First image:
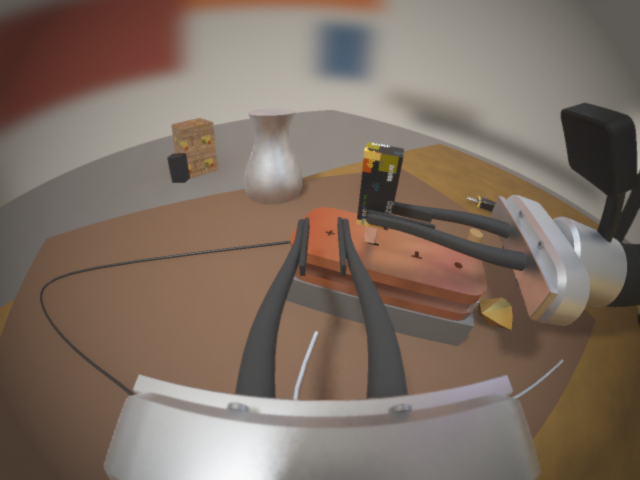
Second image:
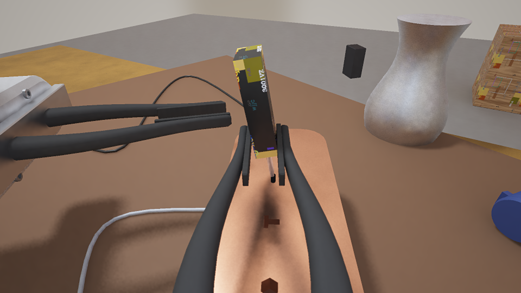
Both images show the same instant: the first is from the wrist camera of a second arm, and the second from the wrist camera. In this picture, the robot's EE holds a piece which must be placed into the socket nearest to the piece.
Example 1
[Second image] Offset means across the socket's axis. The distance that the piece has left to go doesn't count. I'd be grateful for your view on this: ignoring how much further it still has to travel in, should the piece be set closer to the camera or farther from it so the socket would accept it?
closer
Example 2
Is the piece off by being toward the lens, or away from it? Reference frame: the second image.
Away from the lens, 3 mm.
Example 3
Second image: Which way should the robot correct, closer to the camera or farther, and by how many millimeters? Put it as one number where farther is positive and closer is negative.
-3 mm
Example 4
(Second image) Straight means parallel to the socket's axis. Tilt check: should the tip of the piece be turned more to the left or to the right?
left
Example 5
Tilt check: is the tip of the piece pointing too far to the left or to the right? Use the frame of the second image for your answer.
right
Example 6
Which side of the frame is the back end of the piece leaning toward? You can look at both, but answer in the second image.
Left
